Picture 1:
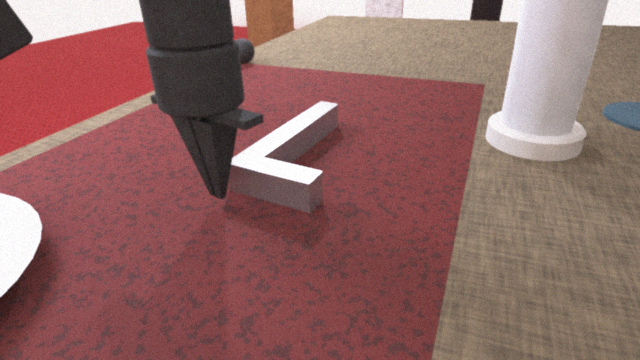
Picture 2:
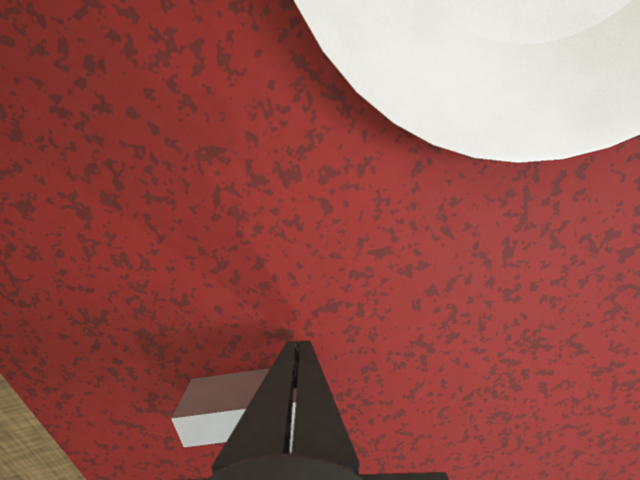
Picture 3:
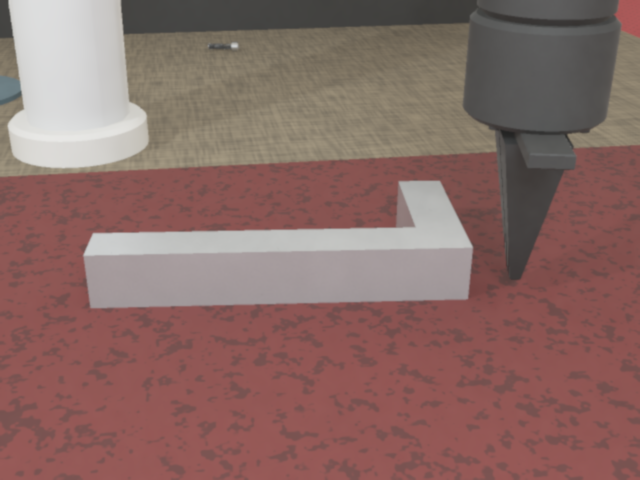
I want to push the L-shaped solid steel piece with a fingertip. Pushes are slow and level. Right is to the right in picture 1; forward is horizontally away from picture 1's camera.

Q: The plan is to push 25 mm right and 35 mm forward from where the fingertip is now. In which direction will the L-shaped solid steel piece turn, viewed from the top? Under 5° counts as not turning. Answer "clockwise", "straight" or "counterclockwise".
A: straight
